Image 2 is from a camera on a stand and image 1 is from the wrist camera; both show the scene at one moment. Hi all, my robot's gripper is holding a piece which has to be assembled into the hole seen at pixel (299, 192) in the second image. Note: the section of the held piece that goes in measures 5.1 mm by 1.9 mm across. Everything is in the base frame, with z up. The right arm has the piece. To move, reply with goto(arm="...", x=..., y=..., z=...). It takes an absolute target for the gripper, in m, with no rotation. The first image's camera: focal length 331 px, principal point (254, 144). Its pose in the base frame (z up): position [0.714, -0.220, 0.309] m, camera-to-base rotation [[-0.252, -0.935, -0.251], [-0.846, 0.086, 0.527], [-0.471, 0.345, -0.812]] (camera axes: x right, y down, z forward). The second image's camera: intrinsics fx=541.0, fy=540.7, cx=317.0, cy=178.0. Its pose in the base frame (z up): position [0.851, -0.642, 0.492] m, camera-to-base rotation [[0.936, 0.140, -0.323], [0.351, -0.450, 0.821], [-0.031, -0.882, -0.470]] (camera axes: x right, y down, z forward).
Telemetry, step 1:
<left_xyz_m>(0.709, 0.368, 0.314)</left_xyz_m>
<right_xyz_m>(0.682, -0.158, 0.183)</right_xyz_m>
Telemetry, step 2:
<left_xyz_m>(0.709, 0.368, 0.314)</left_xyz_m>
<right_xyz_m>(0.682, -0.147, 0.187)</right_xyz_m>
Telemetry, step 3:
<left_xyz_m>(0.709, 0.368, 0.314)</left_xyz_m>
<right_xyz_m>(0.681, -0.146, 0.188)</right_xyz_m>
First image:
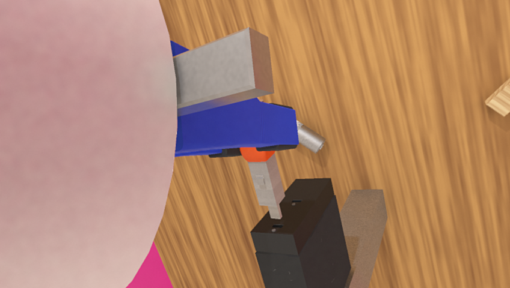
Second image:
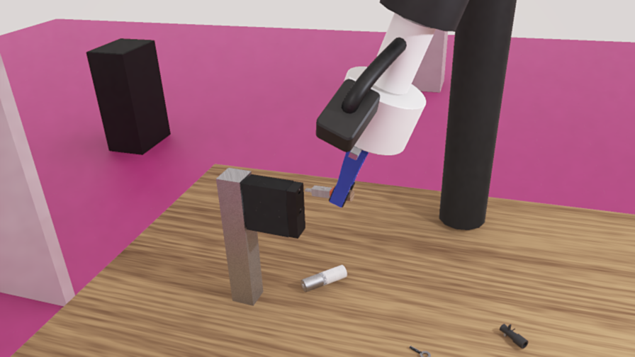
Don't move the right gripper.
goto(arm="right", x=0.681, y=-0.146, z=0.188)

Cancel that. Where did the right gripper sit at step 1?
(0.682, -0.158, 0.183)
